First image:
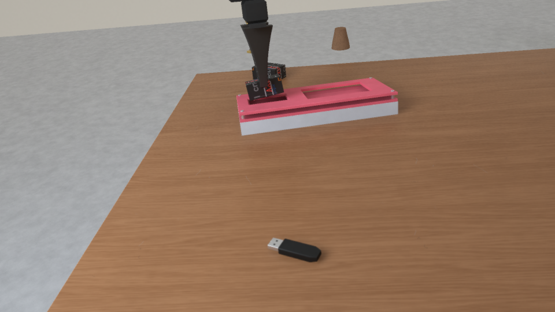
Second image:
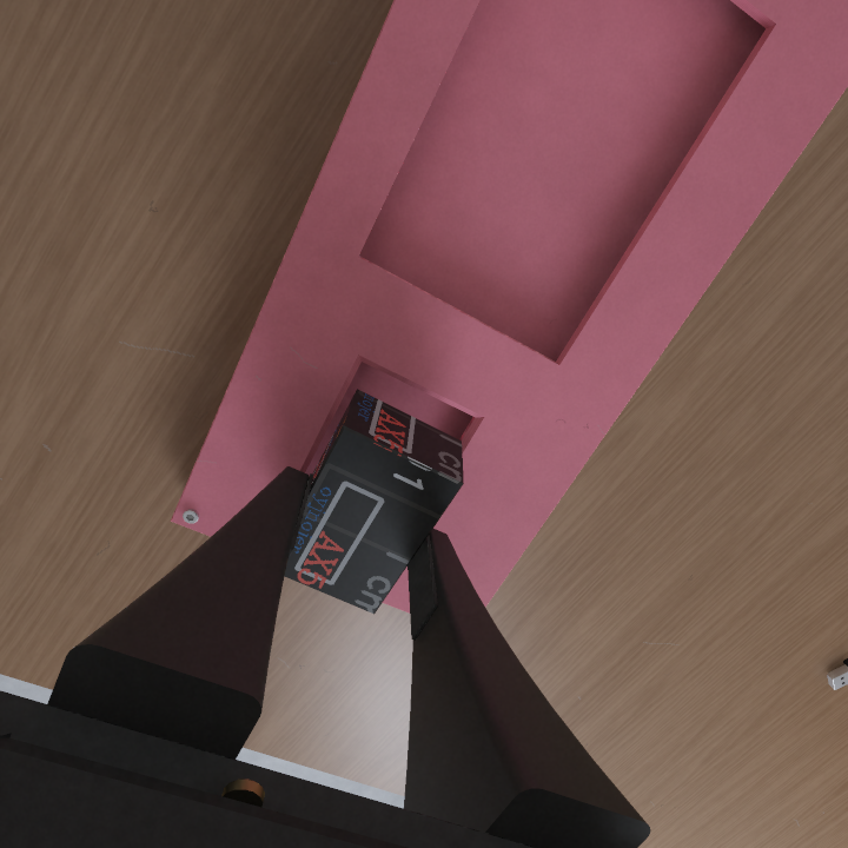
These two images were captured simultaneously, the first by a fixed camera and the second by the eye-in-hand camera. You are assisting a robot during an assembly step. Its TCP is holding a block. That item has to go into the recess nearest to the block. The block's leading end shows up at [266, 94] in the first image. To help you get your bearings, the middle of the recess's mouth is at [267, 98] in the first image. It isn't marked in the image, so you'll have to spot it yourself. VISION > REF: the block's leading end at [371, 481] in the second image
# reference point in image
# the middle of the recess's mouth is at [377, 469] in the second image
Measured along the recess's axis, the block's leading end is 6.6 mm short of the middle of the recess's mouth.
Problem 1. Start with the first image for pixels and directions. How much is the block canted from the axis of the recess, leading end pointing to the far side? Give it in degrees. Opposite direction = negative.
-2

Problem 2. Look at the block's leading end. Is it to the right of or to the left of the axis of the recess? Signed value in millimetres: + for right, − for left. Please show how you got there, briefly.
Leading end at [266, 94], recess at [267, 98]
Gap along the axis ≈ 6.6 mm
Pushed straight in, it lands at [266, 98]
Its miss has a component of 1.3 px left
Scale that way ≈ 0.64 px/mm
Offset = 1.3 / 0.64 = 2.0 mm
Answer: -2.0

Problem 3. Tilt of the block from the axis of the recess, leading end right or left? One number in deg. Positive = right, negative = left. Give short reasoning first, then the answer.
Leading end at [266, 94]
10 mm back along its center line: [264, 88]
If it were straight, that would be at [265, 88]
The difference has a component of 0.8 px left
At about 0.64 px/mm, that's 0.8 / 0.64 = 1.2 mm
Its back end leans asin(1.2 / 10) = 7° that way, so its leading end points right
Answer: 7

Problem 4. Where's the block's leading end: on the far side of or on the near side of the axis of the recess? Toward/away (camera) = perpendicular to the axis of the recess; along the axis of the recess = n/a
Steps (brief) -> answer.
The first image: leading end at [266, 94], recess at [267, 98]
The second image: leading end at [371, 481], recess at [377, 469]
Let g be the gap along the axis, d the offset away from the first image's camera, and s the offset to the right in the first image
s ≈ -2.0 mm
In the first image it looks 6.6 mm out along the axis: 0.97 g + 0.24 d = 6.6
In the second image it looks -1.9 mm across the axis (right is positive): -0.88 d + 0.48 s = -1.9
Solving: g = 6.5 mm, d = 1.1 mm
Answer: far side

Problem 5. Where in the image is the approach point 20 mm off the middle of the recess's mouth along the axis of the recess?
[266, 86]

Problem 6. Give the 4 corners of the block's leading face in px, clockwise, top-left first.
[249, 97], [281, 88], [283, 92], [250, 100]

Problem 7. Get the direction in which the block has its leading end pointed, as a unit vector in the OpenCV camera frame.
[0.23, 0.92, 0.32]

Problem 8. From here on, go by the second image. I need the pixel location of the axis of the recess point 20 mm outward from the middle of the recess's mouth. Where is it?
[376, 499]

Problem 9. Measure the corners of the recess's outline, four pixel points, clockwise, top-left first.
[361, 363], [476, 419], [391, 559], [283, 516]

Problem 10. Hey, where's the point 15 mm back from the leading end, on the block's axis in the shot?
[364, 509]

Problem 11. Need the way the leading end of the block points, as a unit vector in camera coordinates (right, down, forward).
[0.04, -0.45, 0.89]

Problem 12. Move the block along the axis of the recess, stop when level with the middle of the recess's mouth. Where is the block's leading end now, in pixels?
[371, 472]

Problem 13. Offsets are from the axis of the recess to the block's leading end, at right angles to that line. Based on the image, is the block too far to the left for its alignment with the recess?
Yes

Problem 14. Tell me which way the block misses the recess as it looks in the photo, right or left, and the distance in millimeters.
Left, 1.9 millimeters
